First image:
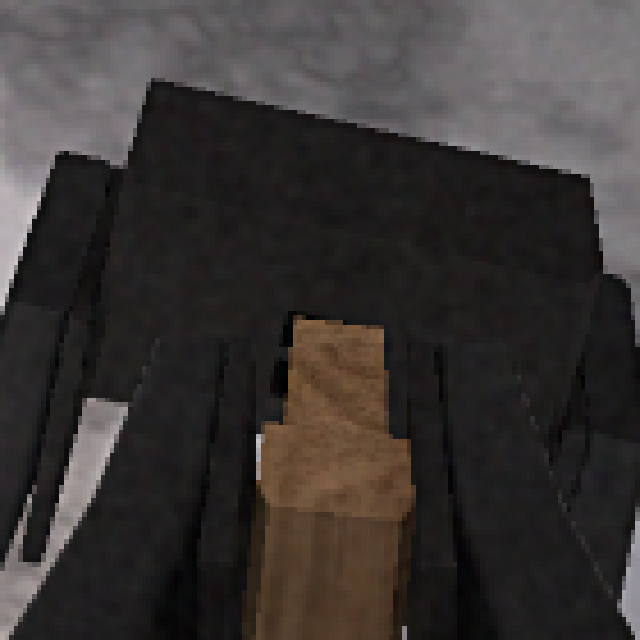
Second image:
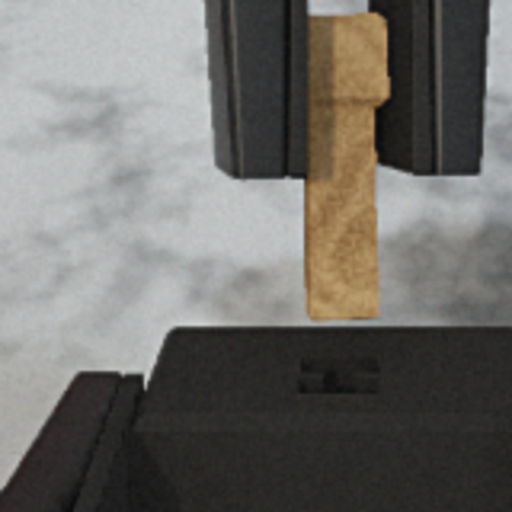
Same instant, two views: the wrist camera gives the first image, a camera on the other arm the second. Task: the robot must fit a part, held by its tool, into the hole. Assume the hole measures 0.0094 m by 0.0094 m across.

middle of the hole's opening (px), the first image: (325, 363)
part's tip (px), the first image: (334, 367)
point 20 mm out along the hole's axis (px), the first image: (313, 526)
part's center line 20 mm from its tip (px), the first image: (331, 474)
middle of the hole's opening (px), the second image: (338, 375)
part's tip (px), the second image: (341, 316)
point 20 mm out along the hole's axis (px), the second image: (338, 202)
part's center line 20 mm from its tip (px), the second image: (338, 143)
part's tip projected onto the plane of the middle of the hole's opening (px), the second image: (341, 361)
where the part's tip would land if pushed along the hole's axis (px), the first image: (337, 329)
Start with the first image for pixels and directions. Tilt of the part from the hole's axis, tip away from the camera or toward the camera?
away
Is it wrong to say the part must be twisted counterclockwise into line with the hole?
Yes
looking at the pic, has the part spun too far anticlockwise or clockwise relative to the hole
anticlockwise
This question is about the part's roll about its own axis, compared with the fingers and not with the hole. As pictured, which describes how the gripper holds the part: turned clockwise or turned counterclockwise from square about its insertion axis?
It's held turned clockwise from square.
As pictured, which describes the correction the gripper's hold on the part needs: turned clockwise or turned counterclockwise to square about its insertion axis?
It needs to be turned counterclockwise.
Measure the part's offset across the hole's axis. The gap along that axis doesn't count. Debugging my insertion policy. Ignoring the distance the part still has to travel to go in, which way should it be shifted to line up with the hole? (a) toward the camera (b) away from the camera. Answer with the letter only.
b
